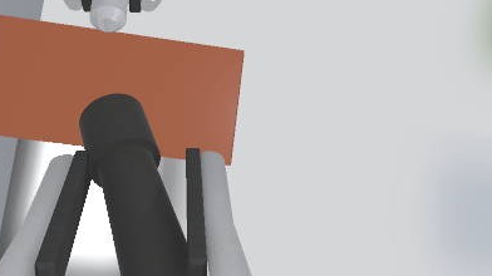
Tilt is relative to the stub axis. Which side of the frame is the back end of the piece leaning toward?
Right
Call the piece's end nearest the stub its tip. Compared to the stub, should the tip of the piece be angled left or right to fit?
Right.
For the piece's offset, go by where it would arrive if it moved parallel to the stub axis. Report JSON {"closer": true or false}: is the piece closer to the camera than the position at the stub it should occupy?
{"closer": false}
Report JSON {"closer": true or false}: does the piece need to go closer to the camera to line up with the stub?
{"closer": true}
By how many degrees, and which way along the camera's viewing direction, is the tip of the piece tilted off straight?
14° away from the camera
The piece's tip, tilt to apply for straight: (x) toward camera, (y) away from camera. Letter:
x
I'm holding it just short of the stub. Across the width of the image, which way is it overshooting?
To the right.
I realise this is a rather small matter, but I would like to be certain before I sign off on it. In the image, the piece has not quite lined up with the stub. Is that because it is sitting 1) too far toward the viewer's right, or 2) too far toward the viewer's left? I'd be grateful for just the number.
1
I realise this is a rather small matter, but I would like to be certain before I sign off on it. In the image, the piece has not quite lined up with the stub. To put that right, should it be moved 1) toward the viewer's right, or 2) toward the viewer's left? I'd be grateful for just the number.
2
